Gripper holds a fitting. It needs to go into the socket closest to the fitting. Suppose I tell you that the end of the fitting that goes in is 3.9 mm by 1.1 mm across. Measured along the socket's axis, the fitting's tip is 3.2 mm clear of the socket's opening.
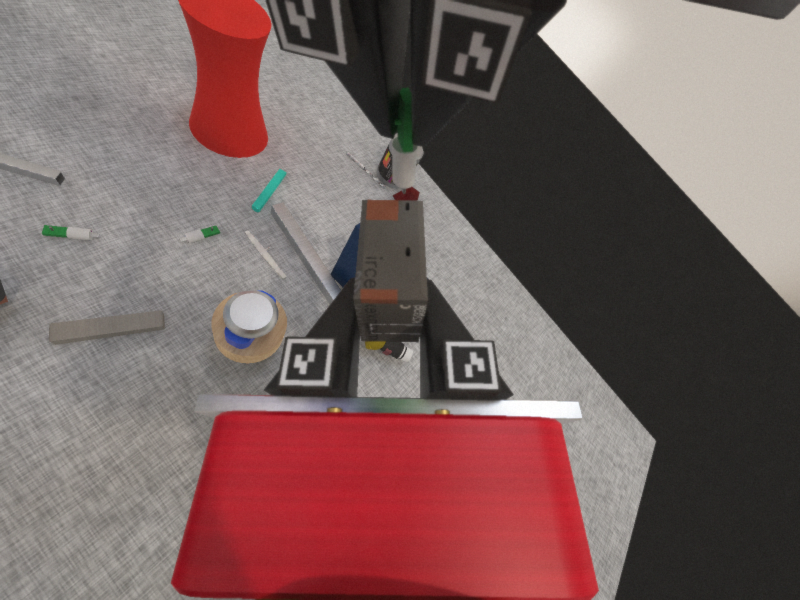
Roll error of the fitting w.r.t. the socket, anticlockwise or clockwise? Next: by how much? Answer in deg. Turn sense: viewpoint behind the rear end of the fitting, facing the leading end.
Hard to tell from this view: somewhere between 10.0° anticlockwise and 44.0° anticlockwise. I'd look again from closer, or from another side.
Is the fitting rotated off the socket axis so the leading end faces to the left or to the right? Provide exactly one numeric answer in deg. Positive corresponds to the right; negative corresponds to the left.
0.9
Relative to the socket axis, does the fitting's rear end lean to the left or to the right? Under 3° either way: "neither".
neither
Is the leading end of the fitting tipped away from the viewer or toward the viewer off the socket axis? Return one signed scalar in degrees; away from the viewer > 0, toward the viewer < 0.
0.8
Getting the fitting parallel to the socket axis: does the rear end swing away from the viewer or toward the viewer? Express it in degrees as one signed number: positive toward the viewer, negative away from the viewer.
-0.8
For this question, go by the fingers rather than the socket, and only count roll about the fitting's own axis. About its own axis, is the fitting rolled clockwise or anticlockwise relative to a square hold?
anticlockwise
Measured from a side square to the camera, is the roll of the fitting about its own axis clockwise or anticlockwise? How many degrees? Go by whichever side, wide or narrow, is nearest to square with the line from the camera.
Can't tell exactly from this view: somewhere between 2.0° clockwise and 32.0° anticlockwise. A closer look or another angle would help.
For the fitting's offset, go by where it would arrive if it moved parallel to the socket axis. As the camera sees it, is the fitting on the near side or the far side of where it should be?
the far side
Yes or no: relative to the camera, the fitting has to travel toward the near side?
Yes
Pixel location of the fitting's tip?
(403, 190)
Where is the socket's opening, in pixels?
(407, 206)
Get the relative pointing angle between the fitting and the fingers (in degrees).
11.5°
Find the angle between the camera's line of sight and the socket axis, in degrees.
46.9°
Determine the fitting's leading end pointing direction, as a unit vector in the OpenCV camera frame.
[0.01, 0.50, 0.87]
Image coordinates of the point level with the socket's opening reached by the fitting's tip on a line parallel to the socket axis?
(402, 196)
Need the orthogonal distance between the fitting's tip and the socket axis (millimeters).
5.8 mm
